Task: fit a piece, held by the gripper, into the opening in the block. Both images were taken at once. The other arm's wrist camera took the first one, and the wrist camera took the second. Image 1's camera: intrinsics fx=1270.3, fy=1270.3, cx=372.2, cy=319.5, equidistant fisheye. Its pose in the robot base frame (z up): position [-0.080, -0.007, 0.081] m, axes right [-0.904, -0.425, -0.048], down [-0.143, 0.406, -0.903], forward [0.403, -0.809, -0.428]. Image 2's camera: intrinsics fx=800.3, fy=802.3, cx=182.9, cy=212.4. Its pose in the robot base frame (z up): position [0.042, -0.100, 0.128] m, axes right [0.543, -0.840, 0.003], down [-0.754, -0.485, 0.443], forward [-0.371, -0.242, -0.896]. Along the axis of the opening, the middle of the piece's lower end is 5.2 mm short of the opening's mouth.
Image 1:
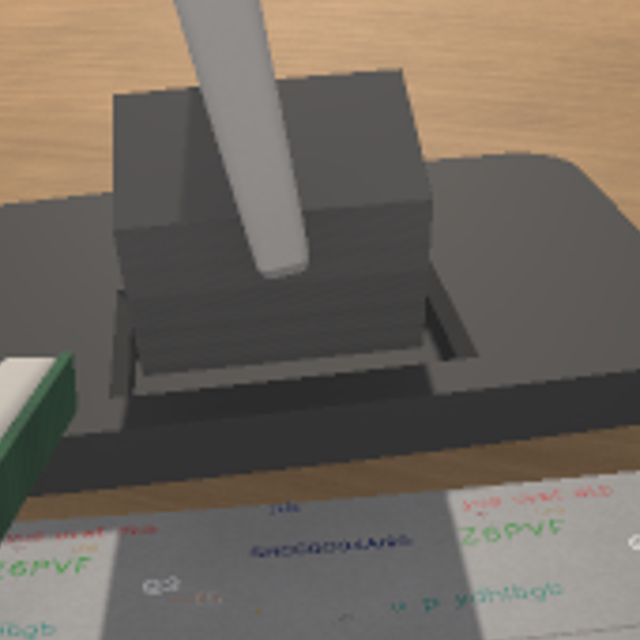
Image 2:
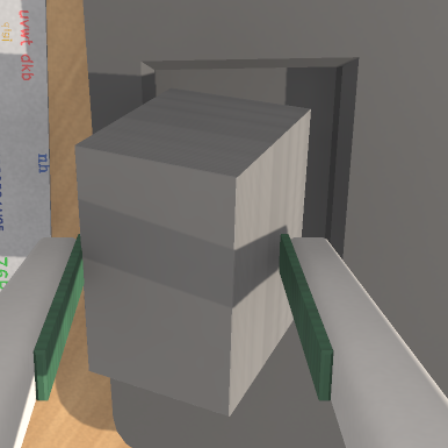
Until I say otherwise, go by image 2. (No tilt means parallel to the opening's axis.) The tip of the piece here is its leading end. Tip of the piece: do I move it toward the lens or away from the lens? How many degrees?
Toward the lens, 5°
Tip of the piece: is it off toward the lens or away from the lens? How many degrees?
Away from the lens, 5°
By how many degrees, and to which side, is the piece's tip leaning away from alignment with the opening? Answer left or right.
26 degrees, right
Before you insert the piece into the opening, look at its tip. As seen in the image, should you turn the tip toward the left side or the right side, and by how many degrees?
The left side, 26 degrees
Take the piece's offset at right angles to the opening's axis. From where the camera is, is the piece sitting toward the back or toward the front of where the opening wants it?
front
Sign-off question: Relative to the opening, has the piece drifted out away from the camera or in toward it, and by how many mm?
In toward the camera, 1.3 mm
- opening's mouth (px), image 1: (283, 321)
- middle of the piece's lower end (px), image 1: (274, 294)
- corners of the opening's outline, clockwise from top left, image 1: (130, 294), (418, 264), (460, 351), (125, 389)
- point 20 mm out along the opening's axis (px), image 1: (272, 181)
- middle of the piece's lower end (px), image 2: (235, 205)
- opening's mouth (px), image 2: (247, 196)
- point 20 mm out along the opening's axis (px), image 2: (257, 255)
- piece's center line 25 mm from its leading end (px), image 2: (162, 277)
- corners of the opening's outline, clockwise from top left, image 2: (154, 73), (345, 70), (327, 303), (162, 306)
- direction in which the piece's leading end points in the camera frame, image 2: [0.44, -0.40, 0.80]
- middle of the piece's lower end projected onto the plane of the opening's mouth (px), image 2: (233, 191)
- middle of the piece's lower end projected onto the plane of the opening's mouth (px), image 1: (278, 329)
